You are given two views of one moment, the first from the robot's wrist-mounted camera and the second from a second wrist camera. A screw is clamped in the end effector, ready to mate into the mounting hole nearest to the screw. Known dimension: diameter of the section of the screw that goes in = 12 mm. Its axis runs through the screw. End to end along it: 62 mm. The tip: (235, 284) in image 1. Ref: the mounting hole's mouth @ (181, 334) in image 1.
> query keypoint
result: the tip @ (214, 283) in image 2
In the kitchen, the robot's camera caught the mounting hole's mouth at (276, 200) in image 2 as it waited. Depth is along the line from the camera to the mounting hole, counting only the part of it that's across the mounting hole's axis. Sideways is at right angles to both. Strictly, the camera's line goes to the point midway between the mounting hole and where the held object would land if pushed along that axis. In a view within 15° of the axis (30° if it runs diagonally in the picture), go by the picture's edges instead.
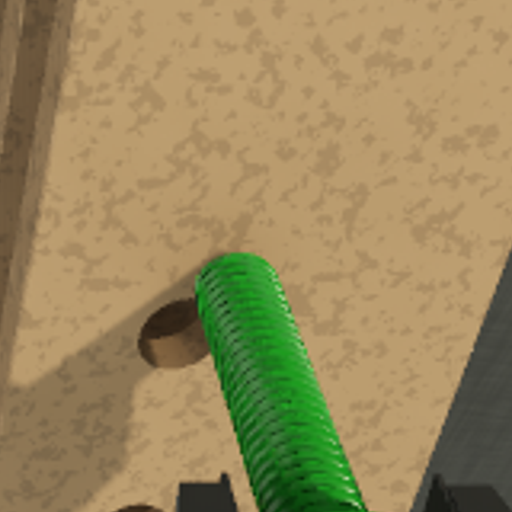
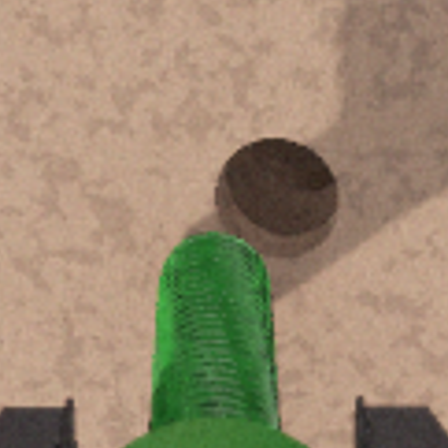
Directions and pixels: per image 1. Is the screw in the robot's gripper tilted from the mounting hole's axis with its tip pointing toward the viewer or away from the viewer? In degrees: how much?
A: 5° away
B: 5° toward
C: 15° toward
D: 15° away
A

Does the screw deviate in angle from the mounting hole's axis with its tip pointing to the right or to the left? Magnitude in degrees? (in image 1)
9° right

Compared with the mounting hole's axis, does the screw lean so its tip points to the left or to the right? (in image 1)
Right

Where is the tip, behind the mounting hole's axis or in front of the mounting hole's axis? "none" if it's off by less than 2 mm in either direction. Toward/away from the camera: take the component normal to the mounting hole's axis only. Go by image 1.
In front

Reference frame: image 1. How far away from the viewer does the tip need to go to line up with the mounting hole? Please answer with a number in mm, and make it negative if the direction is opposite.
4.5

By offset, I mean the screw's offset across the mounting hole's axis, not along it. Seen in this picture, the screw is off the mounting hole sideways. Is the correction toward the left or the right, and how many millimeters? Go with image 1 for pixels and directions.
Toward the left, 10.1 mm

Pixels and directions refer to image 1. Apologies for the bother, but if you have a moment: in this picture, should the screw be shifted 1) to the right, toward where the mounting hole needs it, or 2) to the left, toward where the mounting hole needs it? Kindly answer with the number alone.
2

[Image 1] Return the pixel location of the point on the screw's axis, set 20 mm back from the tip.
(268, 381)

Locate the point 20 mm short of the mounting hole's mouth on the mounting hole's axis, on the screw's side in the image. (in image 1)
(235, 432)

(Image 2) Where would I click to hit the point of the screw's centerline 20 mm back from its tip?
(214, 366)

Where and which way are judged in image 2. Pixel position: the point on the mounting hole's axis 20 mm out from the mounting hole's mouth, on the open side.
(244, 276)

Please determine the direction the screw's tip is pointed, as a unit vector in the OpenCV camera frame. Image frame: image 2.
[0.00, -0.53, 0.85]

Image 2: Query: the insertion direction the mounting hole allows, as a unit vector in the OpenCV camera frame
[0.19, -0.52, 0.83]

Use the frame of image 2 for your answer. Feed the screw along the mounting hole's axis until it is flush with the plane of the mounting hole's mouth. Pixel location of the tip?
(216, 278)

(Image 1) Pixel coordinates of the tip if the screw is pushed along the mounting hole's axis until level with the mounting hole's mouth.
(231, 279)
